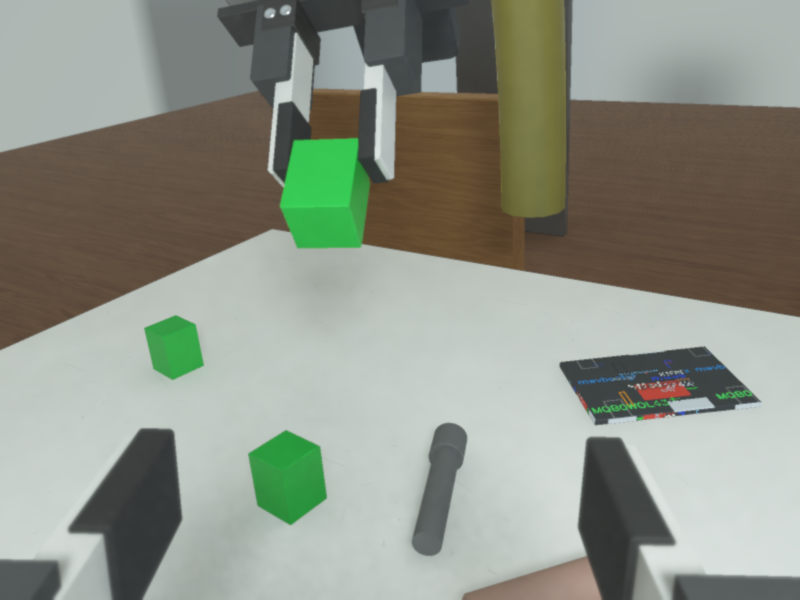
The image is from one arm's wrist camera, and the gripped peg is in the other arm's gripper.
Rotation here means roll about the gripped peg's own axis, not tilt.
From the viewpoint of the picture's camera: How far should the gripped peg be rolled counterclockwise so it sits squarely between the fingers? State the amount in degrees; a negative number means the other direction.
8

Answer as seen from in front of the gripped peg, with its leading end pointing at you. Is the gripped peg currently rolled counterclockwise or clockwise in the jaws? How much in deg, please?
8° clockwise
